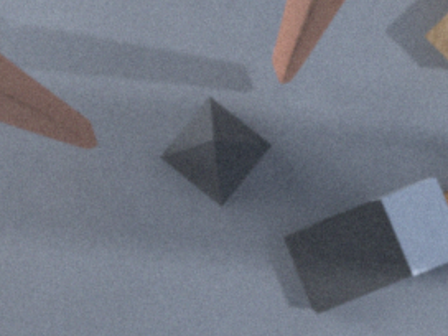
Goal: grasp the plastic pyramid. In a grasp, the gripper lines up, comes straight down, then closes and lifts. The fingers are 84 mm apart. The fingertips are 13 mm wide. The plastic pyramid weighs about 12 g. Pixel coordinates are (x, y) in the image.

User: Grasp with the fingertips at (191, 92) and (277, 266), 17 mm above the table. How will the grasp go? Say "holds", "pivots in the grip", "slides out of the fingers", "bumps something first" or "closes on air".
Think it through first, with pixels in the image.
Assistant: Way in: clear.
The fingers overlap it by 9 mm from their tips.
They meet a corner or a slope.
That's too steep for friction to hold.
Answer: slides out of the fingers
